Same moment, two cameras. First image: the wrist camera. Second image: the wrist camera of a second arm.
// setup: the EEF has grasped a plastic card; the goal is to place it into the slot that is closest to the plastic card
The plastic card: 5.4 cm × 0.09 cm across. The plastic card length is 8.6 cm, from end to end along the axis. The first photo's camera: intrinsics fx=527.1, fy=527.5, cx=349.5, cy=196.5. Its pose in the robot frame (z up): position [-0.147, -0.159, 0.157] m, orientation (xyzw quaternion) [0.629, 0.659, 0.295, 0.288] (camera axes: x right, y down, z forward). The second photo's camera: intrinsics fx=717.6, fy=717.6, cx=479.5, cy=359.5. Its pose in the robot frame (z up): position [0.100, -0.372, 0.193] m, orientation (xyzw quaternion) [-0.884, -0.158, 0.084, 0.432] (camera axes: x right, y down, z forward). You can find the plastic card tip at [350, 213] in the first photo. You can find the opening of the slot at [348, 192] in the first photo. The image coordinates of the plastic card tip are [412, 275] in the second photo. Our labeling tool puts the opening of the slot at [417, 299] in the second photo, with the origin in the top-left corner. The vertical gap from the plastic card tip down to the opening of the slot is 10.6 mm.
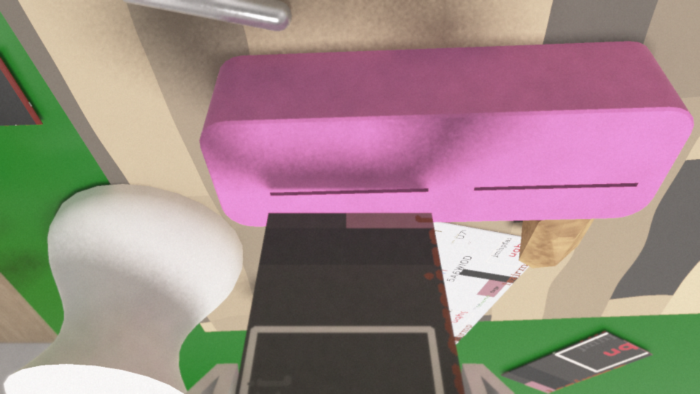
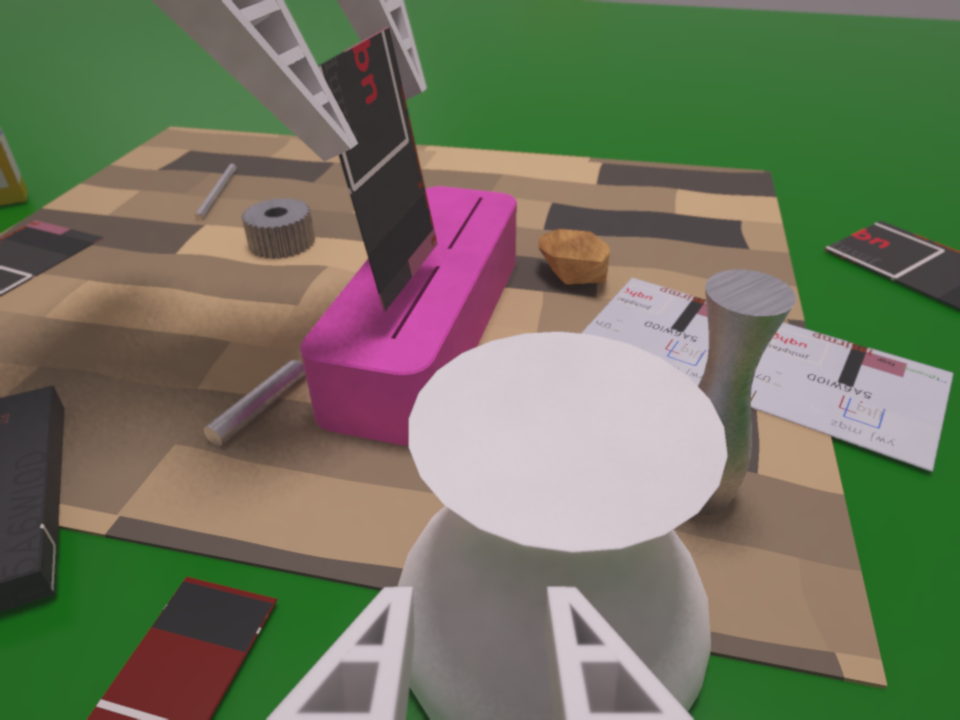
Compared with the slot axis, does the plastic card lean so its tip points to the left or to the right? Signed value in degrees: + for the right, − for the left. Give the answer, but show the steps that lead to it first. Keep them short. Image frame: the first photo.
Tip at [350, 213]
50 mm back along its center line: [350, 340]
If it were straight, that would be at [348, 357]
The difference has a component of 1.2 px to the right
At about 3.8 px/mm, that's 1.2 / 3.8 = 0.3 mm
Its tail end leans asin(0.3 / 50) = 0° that way
So: 0
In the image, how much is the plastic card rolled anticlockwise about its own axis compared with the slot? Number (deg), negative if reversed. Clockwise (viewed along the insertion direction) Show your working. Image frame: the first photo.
Across its tip, its midline runs from [272, 213] to [427, 213]
Matched to the slot, that would run from [273, 216] to [427, 210]
So it's rolled about 3° clockwise
So: -3
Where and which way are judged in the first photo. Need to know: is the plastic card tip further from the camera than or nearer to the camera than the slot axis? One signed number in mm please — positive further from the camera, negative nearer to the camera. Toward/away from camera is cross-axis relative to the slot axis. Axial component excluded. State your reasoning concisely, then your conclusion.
The first photo: tip at [350, 213], slot at [348, 192]
The second photo: tip at [412, 275], slot at [417, 299]
Let g be the gap along the axis, d the offset away from the first photo's camera, and s the offset to the right in the first photo
s ≈ 0.5 mm
In the first photo it looks 7.0 mm out along the axis: 0.75 g + 0.67 d = 7.0
In the second photo it looks 9.5 mm out along the axis: 0.84 g - 0.23 d + 0.49 s = 9.5
Solving: g = 10.6 mm, d = -1.4 mm
So: -1.4
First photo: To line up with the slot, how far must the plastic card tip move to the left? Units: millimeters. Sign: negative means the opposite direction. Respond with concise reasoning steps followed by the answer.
Tip at [350, 213], slot at [348, 192]
Gap along the axis ≈ 10.6 mm
Pushed straight in, it lands at [350, 189]
Its miss has a component of 1.4 px to the right
Scale that way ≈ 2.9 px/mm
Offset = 1.4 / 2.9 = 0.5 mm
So: 0.5
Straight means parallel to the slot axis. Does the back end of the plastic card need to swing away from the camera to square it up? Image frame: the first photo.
Yes
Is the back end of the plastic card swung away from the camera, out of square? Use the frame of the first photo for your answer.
No
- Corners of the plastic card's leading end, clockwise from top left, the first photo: [272, 212], [427, 212], [427, 214], [272, 214]
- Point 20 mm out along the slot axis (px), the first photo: [348, 238]
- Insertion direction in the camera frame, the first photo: [0.01, -0.75, 0.66]
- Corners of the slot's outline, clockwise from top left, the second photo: [435, 266], [440, 266], [395, 338], [390, 337]
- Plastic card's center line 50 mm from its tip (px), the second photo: [381, 152]
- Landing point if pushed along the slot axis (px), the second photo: [414, 298]
